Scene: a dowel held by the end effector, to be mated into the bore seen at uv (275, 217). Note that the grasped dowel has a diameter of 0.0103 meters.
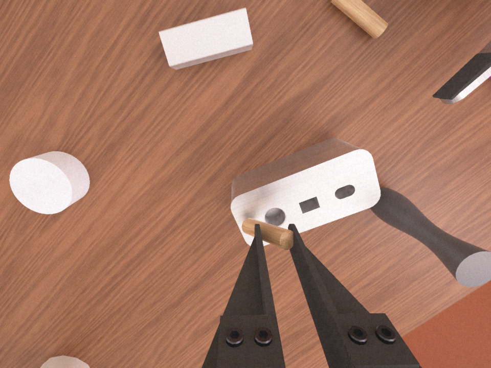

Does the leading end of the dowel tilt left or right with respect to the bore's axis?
Left
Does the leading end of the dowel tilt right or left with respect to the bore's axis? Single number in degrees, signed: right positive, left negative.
-32
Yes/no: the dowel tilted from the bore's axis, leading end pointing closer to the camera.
No
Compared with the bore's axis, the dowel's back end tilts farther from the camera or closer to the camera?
Closer
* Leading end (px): (248, 225)
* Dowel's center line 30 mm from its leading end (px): (278, 236)
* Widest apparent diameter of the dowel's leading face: 16 px
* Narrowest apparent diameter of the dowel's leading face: 13 px
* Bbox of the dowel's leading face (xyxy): [241, 218, 255, 233]
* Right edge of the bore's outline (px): (285, 215)
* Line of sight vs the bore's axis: 28°
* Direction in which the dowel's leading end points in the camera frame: [-0.51, -0.05, 0.86]
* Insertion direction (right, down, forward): [-0.03, -0.34, 0.94]
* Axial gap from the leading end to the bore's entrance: 6.2 mm
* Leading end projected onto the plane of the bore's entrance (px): (248, 221)
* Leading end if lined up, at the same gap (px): (276, 222)
